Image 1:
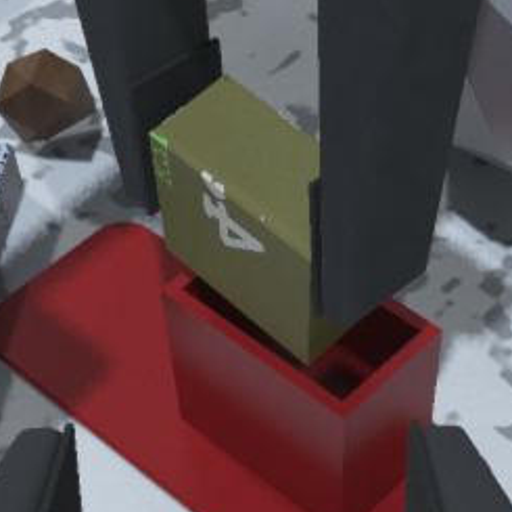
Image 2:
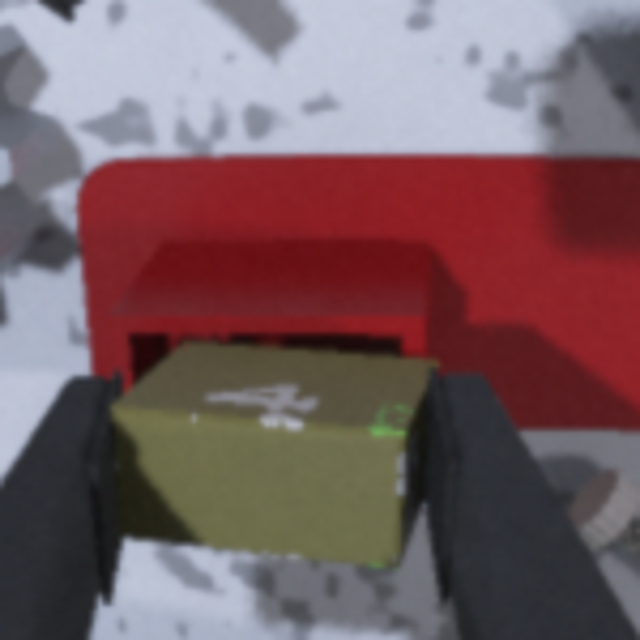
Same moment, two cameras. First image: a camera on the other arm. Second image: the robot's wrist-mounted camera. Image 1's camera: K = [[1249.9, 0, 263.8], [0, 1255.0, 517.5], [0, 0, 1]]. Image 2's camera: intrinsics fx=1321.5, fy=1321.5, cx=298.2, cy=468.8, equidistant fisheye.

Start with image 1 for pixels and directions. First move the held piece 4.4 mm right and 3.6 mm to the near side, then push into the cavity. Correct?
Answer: Not yet. Swing the held piece's tail end 8 degrees to the far side, pivoting on its leading end. Then make that move, and guide it straight in.
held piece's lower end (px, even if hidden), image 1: (269, 278)
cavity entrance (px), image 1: (299, 309)
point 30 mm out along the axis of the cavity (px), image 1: (295, 159)
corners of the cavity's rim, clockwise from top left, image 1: (181, 288), (259, 226), (421, 330), (342, 401)
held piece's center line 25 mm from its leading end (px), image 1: (267, 171)
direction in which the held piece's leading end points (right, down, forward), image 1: [0.02, 0.41, 0.91]
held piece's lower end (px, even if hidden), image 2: (309, 409)
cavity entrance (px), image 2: (267, 402)
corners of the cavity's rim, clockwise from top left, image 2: (127, 333), (404, 334), (404, 470), (139, 466)
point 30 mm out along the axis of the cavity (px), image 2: (230, 513)
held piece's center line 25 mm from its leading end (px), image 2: (257, 482)
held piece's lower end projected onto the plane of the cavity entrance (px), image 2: (312, 398)
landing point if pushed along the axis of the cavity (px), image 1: (270, 293)
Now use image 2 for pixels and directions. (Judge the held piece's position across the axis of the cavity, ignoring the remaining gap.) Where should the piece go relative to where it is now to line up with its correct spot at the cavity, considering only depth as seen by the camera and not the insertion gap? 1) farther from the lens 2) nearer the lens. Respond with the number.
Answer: 1
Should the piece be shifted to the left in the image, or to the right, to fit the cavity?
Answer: It should be shifted to the left.
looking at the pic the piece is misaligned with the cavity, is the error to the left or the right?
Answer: to the right
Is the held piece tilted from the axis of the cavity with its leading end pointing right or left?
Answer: right
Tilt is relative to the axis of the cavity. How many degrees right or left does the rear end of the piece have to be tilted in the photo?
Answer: 8° right.
